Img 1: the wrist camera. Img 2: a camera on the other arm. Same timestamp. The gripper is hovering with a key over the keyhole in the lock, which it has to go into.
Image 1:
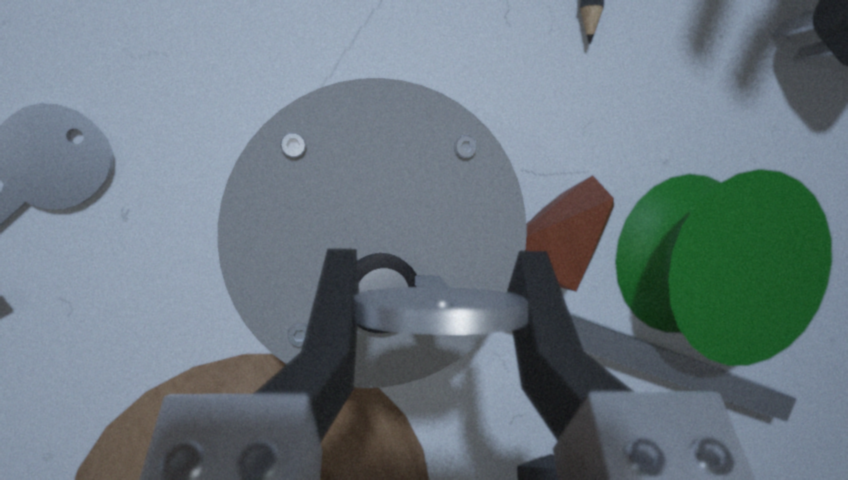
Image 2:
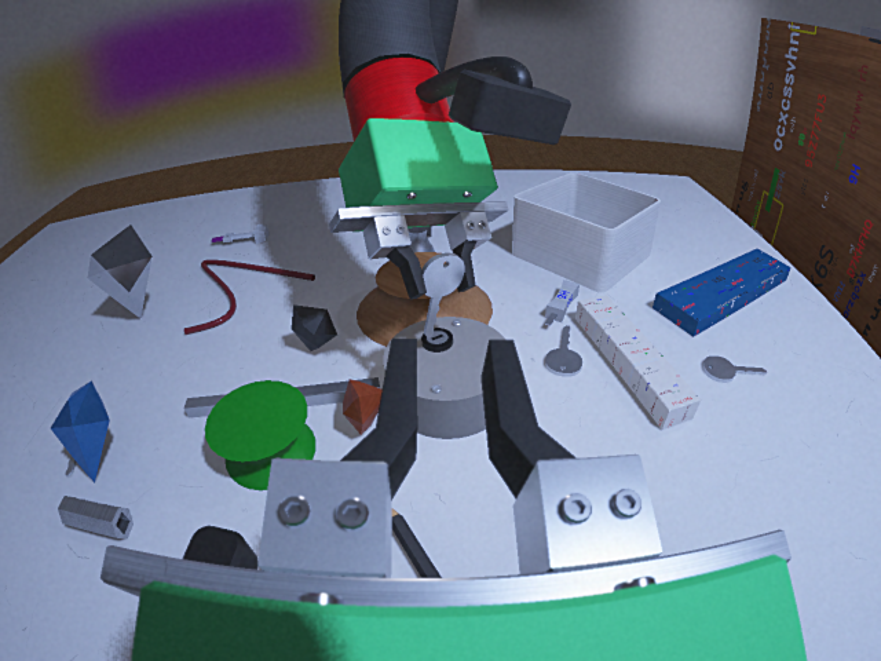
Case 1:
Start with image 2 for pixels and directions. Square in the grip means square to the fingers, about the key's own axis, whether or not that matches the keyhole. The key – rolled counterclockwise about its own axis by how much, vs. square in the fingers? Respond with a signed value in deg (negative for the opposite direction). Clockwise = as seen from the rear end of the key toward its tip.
0
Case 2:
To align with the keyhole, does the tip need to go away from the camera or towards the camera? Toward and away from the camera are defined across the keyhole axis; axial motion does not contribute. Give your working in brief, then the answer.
Image 2: tip at x=428, y=336, keyhole at x=437, y=337
Image 1: tip at x=423, y=279, keyhole at x=382, y=294
Let g be the gap along the axis, d the offset away from image 2's camera, and s the offset to the right in image 2
s ≈ -5.0 mm
In image 2 it looks 0.7 mm out along the axis: 0.79 g + 0.61 d + 0.01 s = 0.7
In image 1 it looks 9.6 mm across the axis (right is positive): -0.9 d - 0.44 s = 9.6
Solving: g = 7.3 mm, d = -8.2 mm
Answer: away
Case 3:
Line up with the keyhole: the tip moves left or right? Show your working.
Tip at x=428, y=336, keyhole at x=437, y=337
Gap along the axis ≈ 7.4 mm
Pushed straight in, it lands at x=429, y=346
Its miss has a component of 8.2 px left
Scale that way ≈ 1.65 px/mm
Offset = 8.2 / 1.65 = 5.0 mm
Answer: right
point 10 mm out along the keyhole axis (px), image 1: x=390, y=305
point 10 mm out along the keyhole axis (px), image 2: x=436, y=324
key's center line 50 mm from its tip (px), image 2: x=444, y=263
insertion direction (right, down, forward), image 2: [0.04, 0.80, 0.60]
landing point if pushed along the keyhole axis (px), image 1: x=415, y=273
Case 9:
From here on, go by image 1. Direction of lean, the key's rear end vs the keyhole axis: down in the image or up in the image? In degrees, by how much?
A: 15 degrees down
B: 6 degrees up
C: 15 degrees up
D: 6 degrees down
B
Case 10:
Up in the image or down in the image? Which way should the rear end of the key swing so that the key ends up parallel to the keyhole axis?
down
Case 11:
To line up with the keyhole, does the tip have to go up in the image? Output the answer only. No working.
no
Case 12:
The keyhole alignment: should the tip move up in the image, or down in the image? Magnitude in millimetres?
down, 4.9 mm
